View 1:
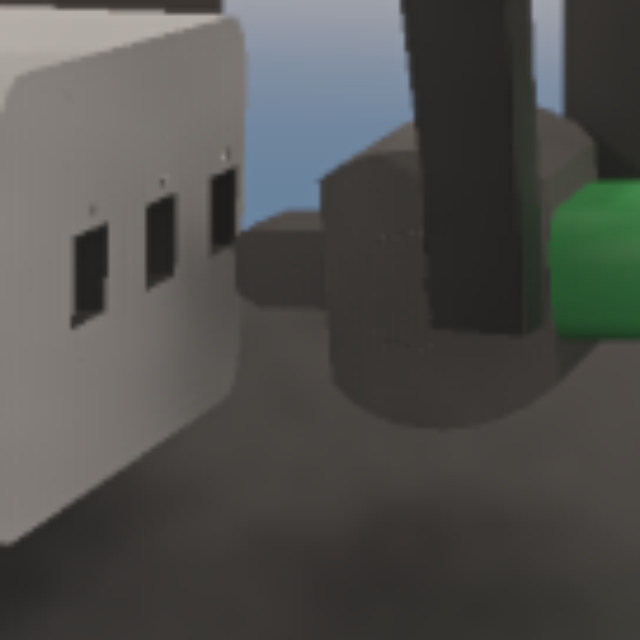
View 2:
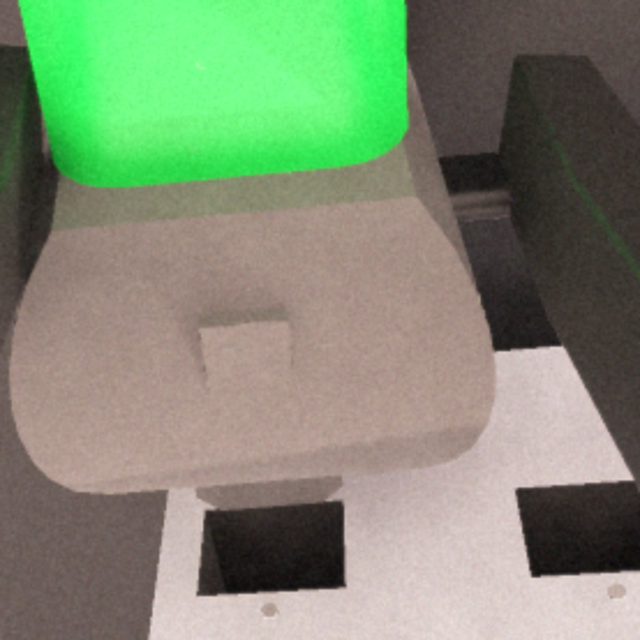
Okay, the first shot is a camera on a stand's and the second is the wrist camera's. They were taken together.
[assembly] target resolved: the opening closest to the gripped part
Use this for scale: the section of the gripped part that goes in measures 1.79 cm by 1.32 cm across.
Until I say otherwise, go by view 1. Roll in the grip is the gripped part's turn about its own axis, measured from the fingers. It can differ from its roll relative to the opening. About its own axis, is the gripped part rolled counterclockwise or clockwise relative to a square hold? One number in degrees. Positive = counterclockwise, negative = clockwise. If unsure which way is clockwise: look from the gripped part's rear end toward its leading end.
0
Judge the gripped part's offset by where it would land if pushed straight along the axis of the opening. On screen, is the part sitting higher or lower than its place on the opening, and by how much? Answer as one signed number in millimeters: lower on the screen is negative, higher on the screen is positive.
-7.5 mm
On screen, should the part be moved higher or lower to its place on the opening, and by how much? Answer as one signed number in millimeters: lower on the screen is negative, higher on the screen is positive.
+7.5 mm
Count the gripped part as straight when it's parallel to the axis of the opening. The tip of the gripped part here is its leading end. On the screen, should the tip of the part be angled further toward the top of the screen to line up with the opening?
Yes
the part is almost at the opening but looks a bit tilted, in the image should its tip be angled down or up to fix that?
its tip should be angled up.
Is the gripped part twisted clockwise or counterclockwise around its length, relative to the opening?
counterclockwise
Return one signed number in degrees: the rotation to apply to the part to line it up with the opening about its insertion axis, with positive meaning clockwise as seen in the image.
5
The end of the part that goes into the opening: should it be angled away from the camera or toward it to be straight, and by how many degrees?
Toward the camera, 5°
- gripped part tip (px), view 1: (246, 257)
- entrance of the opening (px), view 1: (223, 211)
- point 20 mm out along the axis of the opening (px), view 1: (340, 218)
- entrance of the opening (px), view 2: (272, 547)
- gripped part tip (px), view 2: (269, 476)
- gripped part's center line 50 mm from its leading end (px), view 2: (233, 164)
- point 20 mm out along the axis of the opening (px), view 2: (245, 429)
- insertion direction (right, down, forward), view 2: [0.19, 0.86, 0.47]
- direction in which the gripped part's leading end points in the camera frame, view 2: [0.11, 0.84, 0.54]
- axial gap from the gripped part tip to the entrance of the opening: 4.3 mm
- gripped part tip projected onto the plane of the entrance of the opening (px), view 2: (274, 500)
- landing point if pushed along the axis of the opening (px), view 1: (221, 256)
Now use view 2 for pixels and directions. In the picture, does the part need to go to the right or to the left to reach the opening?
It needs to go to the left.
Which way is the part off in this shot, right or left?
It's off to the right.
